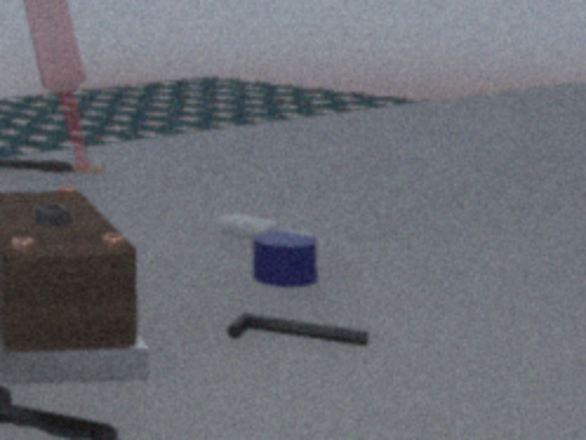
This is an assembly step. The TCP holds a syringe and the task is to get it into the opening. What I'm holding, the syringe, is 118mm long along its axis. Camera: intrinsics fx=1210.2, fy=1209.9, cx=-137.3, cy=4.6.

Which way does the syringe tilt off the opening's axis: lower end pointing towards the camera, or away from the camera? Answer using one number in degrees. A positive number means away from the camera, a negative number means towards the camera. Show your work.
If it were straight, the syringe would be seen about 79° from end-on
It's seen about 92° from end-on
Its top leans 92 - 79 = 13° away from the camera, so its lower end points towards the camera
Answer: -13
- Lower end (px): [84, 170]
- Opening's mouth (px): [52, 207]
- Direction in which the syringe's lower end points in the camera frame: [0.19, 0.96, -0.20]
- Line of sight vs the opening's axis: 78°
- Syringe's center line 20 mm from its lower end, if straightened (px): [82, 98]
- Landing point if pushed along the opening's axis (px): [84, 204]
